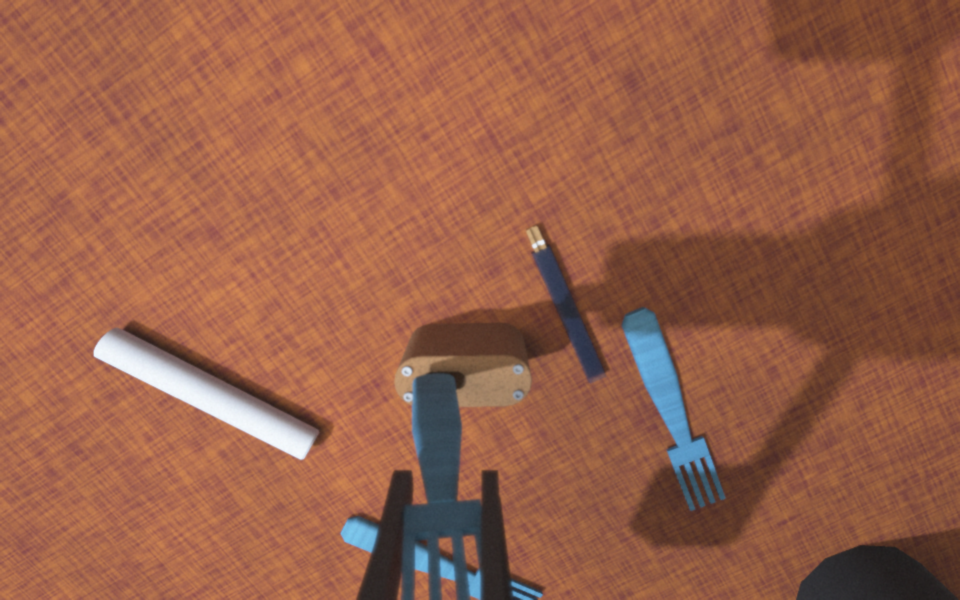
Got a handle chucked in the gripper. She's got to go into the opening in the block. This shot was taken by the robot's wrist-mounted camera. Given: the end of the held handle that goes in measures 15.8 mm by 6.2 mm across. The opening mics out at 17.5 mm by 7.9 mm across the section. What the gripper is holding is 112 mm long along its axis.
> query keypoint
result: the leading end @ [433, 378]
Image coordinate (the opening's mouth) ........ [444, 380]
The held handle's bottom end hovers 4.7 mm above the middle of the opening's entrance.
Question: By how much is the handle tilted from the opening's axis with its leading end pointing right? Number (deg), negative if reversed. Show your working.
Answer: Leading end at [433, 378]
50 mm back along its center line: [438, 450]
If it were straight, that would be at [417, 450]
The difference has a component of 21.1 px right
At about 3.44 px/mm, that's 21.1 / 3.44 = 6.1 mm
Its rear end leans asin(6.1 / 50) = 7° that way, so its leading end points left
Answer: -7

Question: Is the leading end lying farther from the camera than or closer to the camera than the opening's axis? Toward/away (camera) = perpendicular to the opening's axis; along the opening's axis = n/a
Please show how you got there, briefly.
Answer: Leading end at [433, 378], opening at [444, 380]
Gap along the axis ≈ 4.7 mm
Pushed straight in, it lands at [434, 373]
Its miss has a component of 5.8 px closer to the camera
Scale that way ≈ 2.34 px/mm
Offset = 5.8 / 2.34 = 2.5 mm
Answer: closer

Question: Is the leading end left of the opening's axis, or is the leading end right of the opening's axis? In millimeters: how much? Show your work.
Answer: Leading end at [433, 378], opening at [444, 380]
Gap along the axis ≈ 4.7 mm
Pushed straight in, it lands at [434, 373]
Its miss has a component of 10.8 px left
Scale that way ≈ 2.54 px/mm
Offset = 10.8 / 2.54 = 4.3 mm
Answer: 4.3 mm left

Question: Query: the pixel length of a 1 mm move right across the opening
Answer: 2.5

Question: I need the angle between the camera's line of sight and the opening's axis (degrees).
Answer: 25

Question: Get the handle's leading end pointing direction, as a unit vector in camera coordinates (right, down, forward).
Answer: [-0.13, -0.27, 0.95]

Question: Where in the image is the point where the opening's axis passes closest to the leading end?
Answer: [443, 386]
